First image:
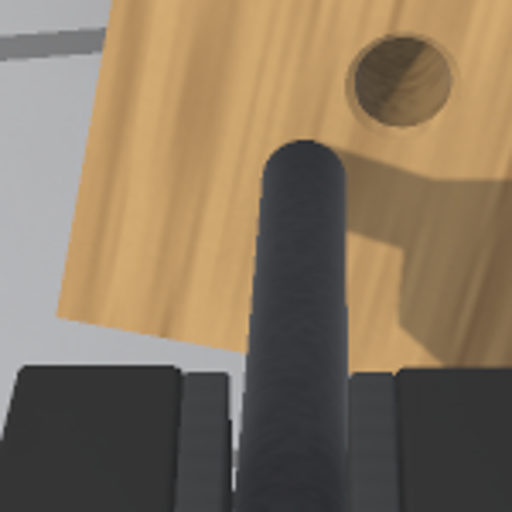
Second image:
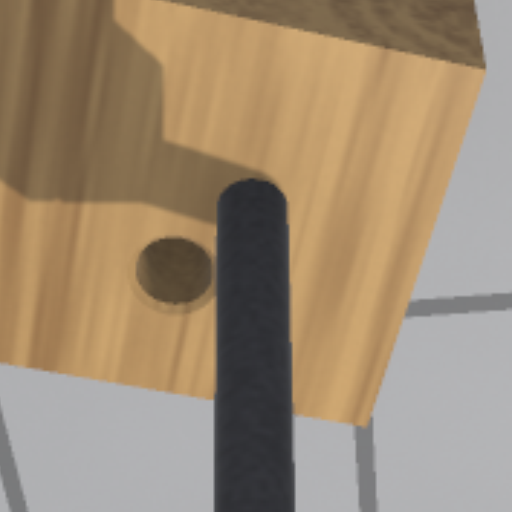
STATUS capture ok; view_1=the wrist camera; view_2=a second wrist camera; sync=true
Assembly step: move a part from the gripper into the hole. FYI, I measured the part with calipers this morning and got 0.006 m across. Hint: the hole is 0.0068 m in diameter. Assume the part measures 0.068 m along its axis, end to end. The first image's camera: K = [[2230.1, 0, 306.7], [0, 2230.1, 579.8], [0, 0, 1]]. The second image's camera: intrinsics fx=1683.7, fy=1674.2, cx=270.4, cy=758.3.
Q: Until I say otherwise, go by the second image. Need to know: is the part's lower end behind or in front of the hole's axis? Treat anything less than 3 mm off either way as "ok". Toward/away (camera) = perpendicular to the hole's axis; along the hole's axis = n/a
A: In front
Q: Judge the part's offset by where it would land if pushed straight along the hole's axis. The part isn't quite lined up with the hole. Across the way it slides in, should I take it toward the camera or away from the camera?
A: away
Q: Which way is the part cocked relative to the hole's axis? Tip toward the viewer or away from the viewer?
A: Toward
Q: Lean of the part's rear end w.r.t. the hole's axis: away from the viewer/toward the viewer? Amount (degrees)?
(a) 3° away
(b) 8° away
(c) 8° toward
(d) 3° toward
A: b
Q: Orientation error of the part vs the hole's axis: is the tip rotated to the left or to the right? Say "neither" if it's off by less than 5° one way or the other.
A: neither
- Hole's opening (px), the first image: (403, 87)
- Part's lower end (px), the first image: (304, 180)
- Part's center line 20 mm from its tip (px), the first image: (299, 289)
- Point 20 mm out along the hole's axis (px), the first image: (412, 230)
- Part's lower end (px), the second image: (252, 208)
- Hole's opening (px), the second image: (174, 275)
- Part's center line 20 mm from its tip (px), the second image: (253, 381)
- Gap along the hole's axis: 1 mm
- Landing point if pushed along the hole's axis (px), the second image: (252, 204)
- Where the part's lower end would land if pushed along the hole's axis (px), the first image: (304, 176)
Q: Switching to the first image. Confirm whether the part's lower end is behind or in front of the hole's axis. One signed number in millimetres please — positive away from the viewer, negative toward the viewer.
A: 7
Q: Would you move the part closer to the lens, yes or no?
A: Yes
